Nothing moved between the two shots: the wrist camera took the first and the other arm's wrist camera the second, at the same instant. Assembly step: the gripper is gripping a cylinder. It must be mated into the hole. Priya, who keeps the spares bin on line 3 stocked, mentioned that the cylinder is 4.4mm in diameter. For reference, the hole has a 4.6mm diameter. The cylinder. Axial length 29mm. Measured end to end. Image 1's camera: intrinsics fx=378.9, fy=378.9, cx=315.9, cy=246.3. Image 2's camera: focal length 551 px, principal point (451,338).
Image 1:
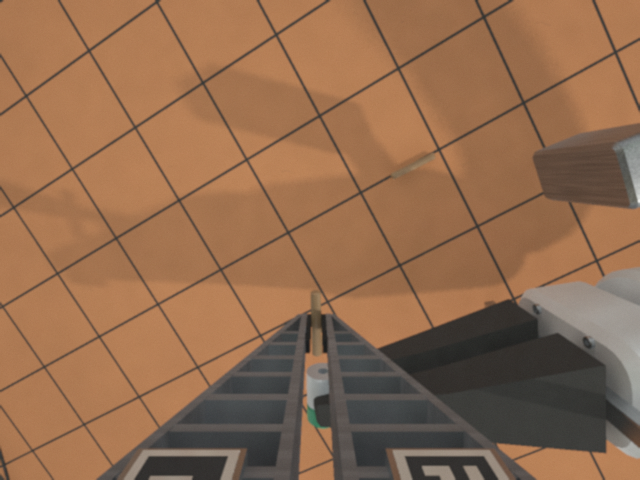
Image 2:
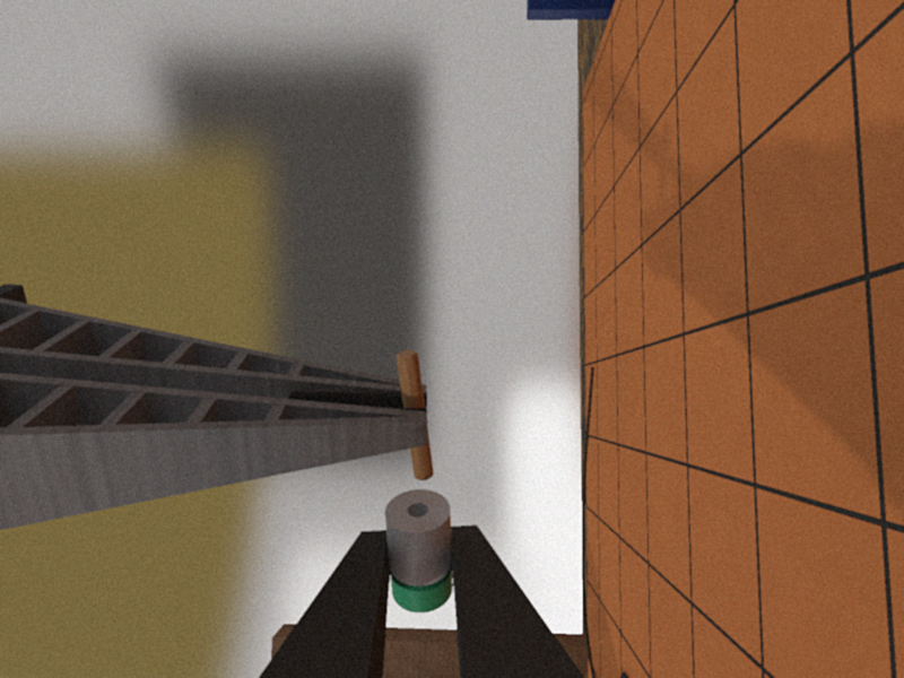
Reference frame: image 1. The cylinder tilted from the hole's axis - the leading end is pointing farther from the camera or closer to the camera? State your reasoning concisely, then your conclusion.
If it were straight, the cylinder would be seen about 62° from end-on
It's seen about 58° from end-on
Its tail end leans 62 - 58 = 4° closer to the camera, so its leading end points farther from the camera
Answer: farther
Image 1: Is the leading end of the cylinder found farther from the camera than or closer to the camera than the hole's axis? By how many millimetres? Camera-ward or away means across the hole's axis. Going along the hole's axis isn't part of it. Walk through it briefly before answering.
Image 1: leading end at (317,354), hole at (323,371)
Image 2: leading end at (424,476), hole at (417,509)
Let g be the gap along the axis, d the offset away from image 1's camera, and s the offset to the right in image 1
s ≈ -2.5 mm
In image 1 it looks 6.8 mm out along the axis: 0.86 g + 0.5 d = 6.8
In image 2 it looks 1.8 mm across the axis (right is positive): 1.0 d - 0.05 s = 1.8
Solving: g = 6.9 mm, d = 1.7 mm
Answer: 1.7 mm farther
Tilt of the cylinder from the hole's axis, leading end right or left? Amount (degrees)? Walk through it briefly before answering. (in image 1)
Leading end at (317,354)
20 mm back along its center line: (316,312)
If it were straight, that would be at (316,310)
The difference has a component of 0.5 px left
At about 2.39 px/mm, that's 0.5 / 2.39 = 0.2 mm
Its tail end leans asin(0.2 / 20) = 1° that way, so its leading end points right
Answer: 1° right
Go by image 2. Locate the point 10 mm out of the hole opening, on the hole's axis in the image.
(415,471)
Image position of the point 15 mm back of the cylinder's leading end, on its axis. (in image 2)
(415,415)
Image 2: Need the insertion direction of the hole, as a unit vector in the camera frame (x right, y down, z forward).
[0.02, 0.92, 0.38]
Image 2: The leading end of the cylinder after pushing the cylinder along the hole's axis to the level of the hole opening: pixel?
(425,502)
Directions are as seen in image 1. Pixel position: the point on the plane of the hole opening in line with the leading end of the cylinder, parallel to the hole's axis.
(317,369)
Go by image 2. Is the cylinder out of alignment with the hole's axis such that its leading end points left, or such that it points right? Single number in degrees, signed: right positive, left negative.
4
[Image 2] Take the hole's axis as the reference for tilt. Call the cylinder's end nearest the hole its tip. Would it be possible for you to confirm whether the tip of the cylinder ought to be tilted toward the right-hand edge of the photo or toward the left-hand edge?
It ought to be tilted toward the left-hand edge.
